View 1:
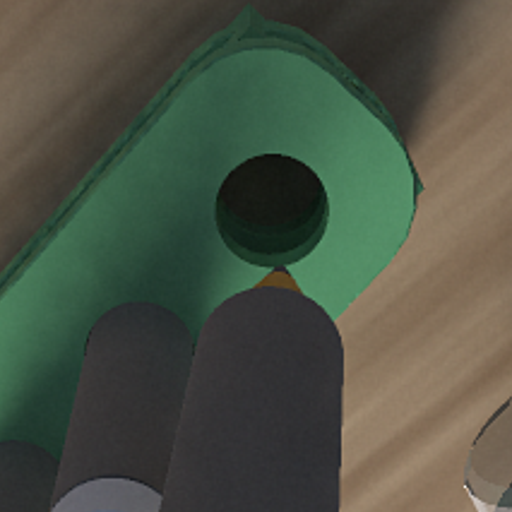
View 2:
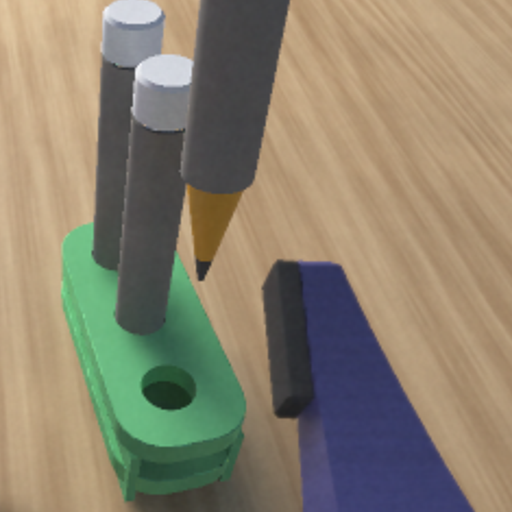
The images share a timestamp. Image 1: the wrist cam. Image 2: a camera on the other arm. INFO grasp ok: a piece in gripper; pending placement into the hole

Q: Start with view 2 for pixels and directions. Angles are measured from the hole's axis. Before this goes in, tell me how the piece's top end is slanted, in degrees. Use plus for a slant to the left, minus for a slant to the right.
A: +2°
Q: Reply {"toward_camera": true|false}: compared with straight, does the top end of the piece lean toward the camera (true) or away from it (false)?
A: {"toward_camera": false}
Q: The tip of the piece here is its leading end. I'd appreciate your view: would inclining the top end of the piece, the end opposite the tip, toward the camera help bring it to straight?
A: Yes
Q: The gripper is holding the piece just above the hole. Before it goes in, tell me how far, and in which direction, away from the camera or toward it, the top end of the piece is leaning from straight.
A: 5 degrees, away from the camera
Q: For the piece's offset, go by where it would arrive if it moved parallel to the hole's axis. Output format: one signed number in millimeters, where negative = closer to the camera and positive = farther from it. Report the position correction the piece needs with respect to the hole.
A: 1.0
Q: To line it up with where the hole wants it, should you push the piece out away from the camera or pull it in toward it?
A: Push out
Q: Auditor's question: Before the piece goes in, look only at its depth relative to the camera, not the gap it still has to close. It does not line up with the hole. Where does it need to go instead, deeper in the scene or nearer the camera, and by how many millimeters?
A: Deeper in the scene, 1.0 mm
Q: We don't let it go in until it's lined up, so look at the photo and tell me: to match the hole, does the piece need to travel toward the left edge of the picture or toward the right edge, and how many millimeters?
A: Toward the left edge, 2.7 mm
